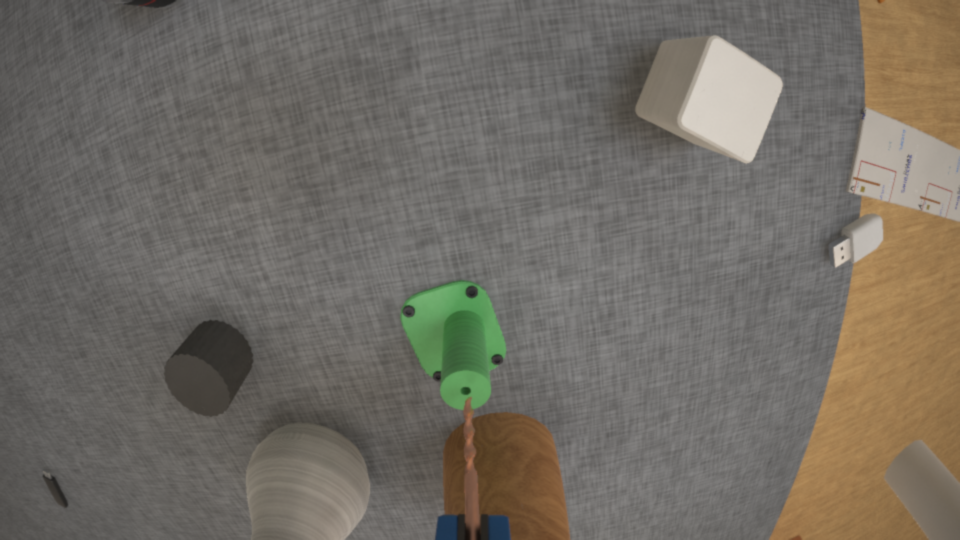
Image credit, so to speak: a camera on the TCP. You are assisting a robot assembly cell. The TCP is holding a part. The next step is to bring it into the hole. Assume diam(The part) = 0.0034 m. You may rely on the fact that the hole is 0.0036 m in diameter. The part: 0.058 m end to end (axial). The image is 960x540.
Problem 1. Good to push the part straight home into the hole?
Not yet. Move the part 0.8 mm left and 2.1 mm away from the camera. Then guide it straight in.
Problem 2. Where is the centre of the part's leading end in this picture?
[468, 400]
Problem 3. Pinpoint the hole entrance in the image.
[465, 390]
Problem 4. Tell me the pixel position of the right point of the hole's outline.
[471, 390]
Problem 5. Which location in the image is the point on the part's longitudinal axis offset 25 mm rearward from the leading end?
[470, 456]
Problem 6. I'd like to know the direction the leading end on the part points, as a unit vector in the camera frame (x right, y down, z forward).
[-0.04, -0.40, 0.92]
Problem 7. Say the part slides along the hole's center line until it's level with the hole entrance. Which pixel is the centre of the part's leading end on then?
[467, 385]
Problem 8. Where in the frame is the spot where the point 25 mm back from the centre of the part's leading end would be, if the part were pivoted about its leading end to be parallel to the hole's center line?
[470, 456]
